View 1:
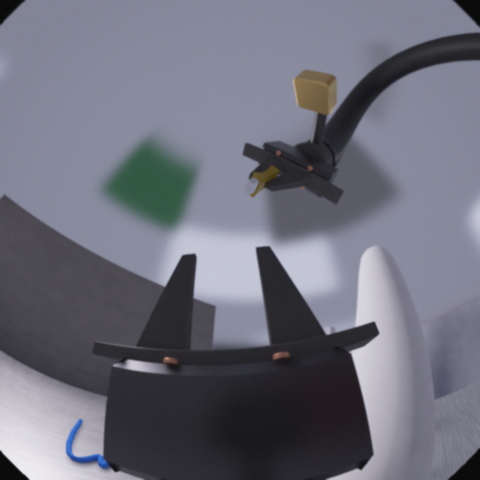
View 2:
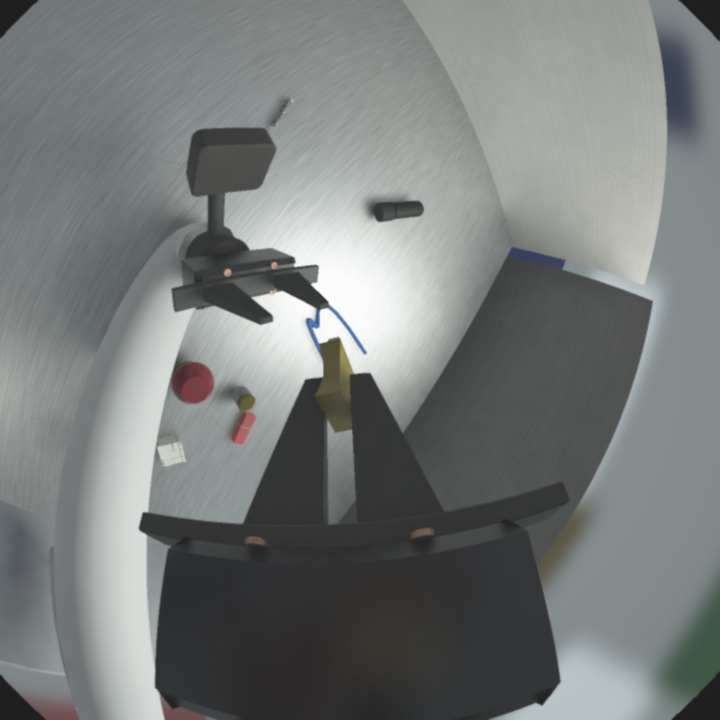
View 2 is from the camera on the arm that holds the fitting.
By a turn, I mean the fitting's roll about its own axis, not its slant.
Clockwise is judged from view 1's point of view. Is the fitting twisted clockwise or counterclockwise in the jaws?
Clockwise
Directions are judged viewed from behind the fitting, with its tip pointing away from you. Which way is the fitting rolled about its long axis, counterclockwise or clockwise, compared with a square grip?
Counterclockwise
